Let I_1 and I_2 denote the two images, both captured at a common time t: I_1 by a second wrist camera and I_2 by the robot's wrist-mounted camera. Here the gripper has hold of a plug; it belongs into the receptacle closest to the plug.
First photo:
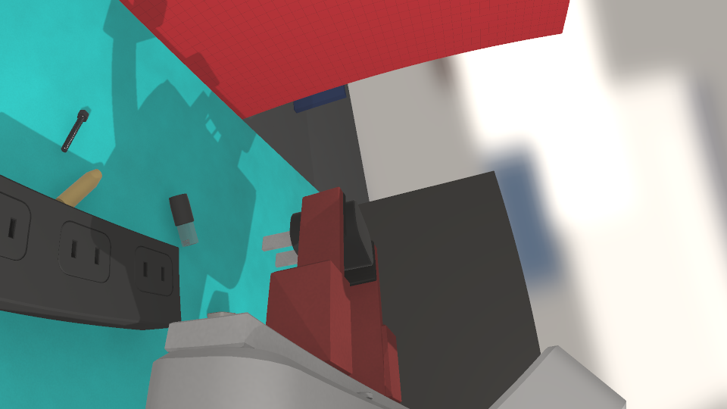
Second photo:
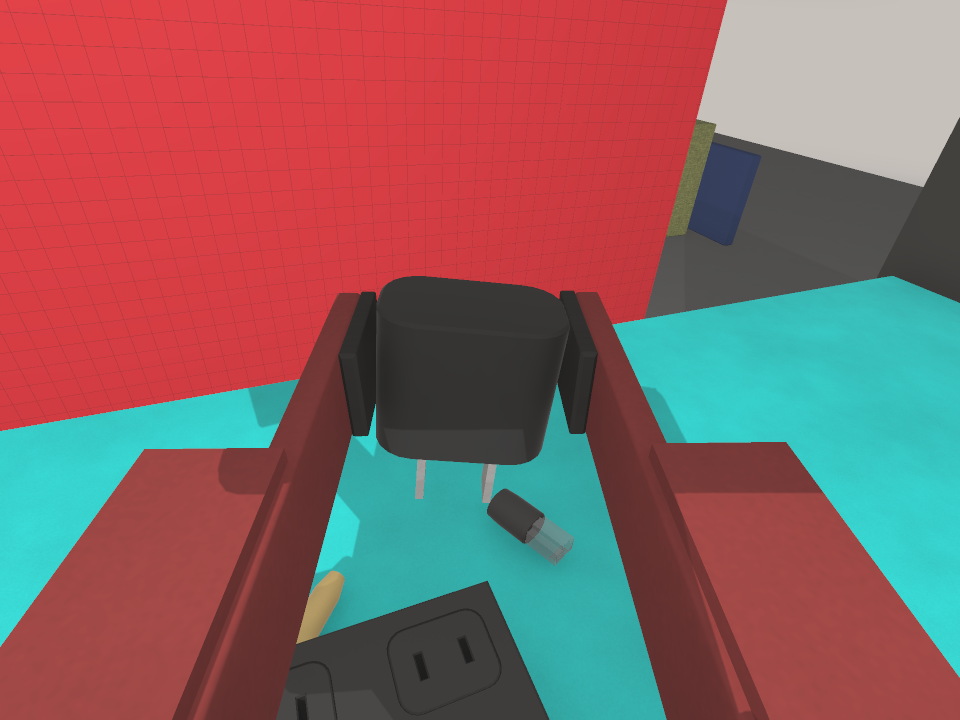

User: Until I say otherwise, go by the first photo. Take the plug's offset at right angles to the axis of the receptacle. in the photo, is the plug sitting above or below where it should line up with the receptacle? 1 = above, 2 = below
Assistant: 2

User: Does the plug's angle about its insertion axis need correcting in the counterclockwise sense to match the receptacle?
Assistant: Yes.

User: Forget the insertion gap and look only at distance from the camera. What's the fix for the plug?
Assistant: Move it away from the camera.

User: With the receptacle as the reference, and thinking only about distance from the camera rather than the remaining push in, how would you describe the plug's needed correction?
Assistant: Further from the camera

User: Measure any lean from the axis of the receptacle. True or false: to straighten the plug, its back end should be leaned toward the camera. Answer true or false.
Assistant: true

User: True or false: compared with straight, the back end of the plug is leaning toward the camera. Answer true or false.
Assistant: false

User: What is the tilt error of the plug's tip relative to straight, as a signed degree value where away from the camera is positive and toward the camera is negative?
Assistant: -3°
